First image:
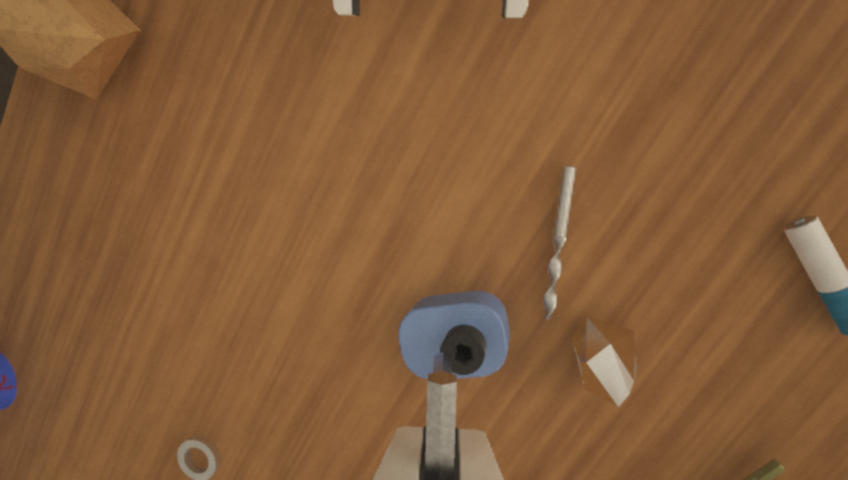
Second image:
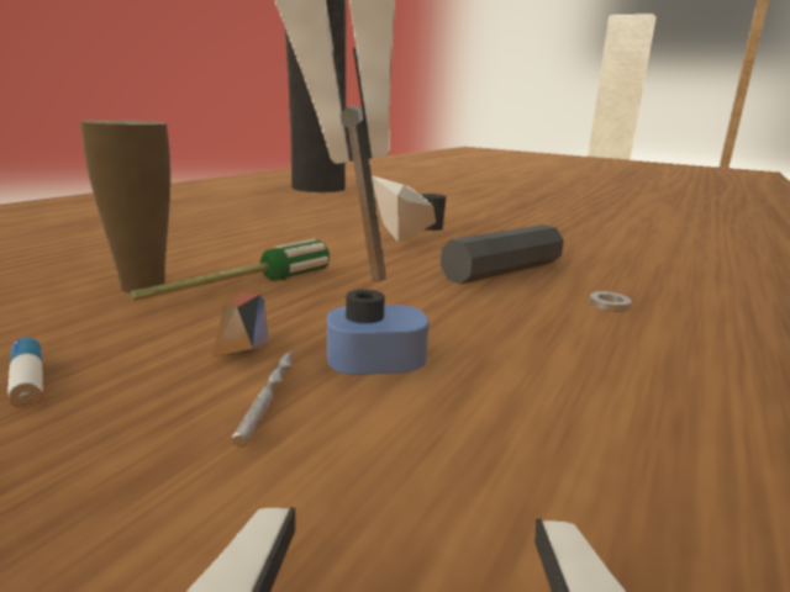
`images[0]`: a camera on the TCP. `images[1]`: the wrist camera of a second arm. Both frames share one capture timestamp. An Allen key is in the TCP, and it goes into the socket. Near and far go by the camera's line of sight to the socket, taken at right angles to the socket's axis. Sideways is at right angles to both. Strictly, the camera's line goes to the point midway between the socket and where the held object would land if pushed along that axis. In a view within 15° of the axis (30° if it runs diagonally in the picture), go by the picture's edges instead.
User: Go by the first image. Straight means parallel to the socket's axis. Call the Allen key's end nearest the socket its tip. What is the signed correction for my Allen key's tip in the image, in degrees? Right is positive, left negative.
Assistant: 9°
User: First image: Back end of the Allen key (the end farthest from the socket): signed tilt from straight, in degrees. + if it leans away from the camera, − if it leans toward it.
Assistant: -5°
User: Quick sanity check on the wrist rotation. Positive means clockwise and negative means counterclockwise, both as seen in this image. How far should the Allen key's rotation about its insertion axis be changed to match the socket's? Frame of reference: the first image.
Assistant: -11°
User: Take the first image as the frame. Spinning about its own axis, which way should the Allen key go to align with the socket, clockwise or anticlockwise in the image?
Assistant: It should go anticlockwise.
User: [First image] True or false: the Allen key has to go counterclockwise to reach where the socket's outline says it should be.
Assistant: True.
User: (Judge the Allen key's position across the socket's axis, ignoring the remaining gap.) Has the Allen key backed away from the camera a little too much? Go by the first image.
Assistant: Yes
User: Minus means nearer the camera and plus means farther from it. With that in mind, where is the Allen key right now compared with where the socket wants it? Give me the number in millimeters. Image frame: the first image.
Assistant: +2 mm
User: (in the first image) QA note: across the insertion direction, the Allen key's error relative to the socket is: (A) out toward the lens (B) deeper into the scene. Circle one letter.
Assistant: B
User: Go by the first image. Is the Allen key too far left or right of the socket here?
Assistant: left
